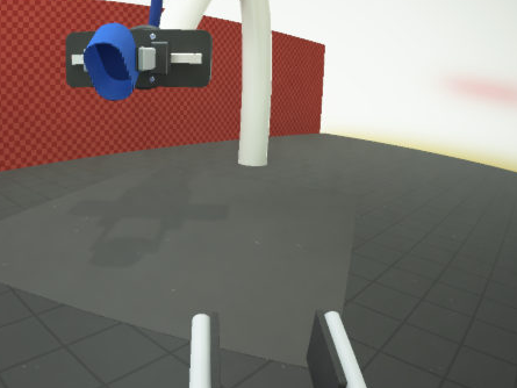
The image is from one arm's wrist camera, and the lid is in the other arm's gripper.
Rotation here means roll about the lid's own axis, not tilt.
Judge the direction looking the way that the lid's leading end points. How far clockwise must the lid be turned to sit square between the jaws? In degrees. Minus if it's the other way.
-12
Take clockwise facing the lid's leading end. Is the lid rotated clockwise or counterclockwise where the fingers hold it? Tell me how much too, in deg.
counterclockwise, 12°
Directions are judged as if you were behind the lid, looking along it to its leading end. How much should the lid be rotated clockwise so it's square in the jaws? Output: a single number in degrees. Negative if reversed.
-12
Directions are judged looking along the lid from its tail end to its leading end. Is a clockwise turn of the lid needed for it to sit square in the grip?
no
